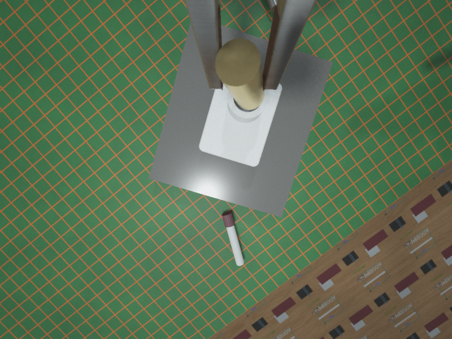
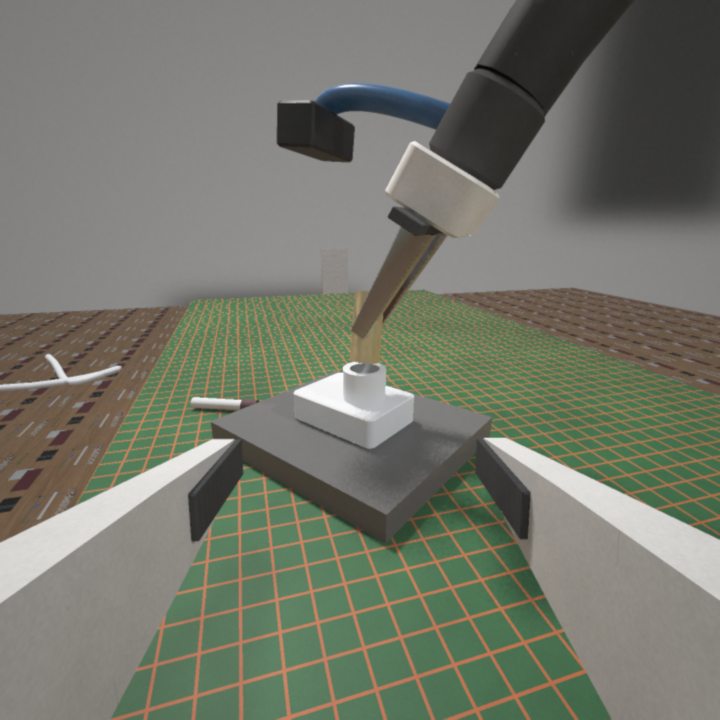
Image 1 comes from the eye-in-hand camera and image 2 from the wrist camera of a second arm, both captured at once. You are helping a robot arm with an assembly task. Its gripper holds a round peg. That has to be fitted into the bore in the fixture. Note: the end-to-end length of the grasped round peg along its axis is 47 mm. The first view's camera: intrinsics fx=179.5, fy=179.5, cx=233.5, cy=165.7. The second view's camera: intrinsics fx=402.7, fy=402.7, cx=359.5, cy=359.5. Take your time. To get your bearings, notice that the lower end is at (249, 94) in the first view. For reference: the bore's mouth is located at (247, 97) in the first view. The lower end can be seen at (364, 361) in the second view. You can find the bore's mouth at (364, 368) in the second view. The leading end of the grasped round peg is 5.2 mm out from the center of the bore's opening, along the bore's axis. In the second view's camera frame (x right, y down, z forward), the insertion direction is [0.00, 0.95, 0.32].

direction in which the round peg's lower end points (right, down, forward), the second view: [-0.08, 0.99, 0.12]
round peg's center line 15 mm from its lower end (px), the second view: (366, 339)
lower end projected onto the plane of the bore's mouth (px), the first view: (249, 97)

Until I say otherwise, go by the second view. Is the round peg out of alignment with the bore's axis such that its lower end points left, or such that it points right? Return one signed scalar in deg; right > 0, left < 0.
-4.3

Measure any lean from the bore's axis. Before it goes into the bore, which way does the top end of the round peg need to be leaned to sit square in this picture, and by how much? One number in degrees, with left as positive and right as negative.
4.3°

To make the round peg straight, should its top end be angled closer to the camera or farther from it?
It should be angled closer to the camera.

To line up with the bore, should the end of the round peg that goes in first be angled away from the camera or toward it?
away
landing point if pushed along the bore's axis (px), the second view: (364, 368)
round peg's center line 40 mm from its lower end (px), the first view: (239, 69)

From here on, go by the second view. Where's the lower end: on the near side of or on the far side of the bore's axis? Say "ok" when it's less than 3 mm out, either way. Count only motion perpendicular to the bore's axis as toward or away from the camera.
ok

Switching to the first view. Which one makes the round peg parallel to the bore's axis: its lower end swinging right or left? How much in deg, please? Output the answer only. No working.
left, 11.9°
